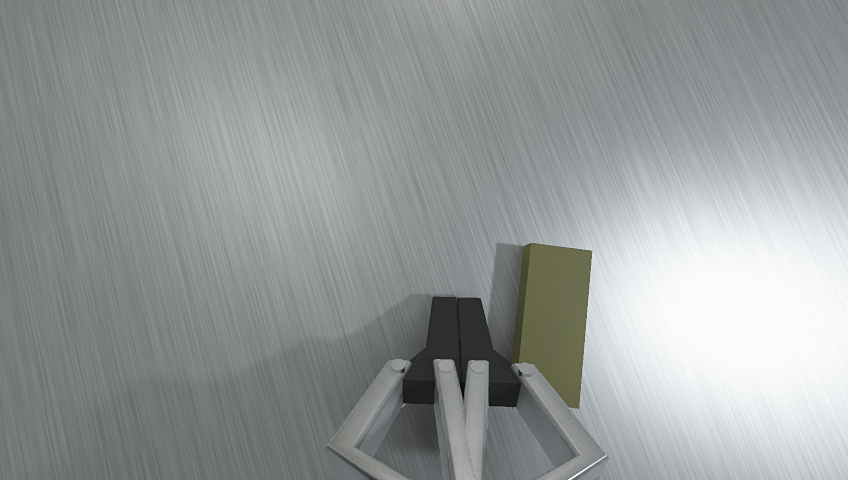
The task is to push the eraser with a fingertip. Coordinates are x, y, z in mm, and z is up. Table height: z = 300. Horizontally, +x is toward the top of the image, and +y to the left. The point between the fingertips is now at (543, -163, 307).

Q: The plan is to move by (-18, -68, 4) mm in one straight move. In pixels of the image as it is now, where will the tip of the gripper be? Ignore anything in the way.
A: (633, 357)

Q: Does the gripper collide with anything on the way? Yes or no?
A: Yes
